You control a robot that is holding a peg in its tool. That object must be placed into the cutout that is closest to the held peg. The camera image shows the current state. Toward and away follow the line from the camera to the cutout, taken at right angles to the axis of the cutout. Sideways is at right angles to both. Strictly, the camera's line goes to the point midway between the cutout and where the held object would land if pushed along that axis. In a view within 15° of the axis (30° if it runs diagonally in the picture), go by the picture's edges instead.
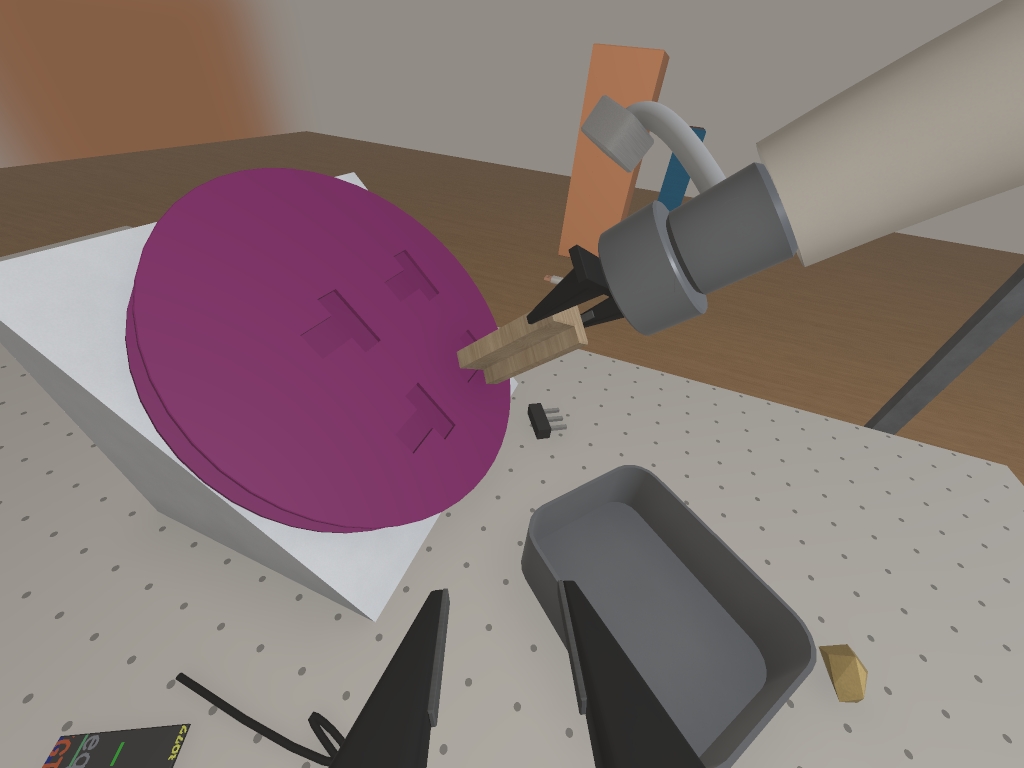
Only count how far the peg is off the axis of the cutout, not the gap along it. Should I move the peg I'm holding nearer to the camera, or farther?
I should move it farther.
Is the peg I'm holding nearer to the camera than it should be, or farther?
It's nearer than it should be.
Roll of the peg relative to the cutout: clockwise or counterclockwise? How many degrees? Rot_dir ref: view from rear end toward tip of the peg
38° clockwise
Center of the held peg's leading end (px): [474, 362]
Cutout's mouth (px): [472, 360]
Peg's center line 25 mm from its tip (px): [495, 351]
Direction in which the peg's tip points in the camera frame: [-0.74, 0.31, 0.60]
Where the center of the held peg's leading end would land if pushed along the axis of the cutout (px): [469, 364]
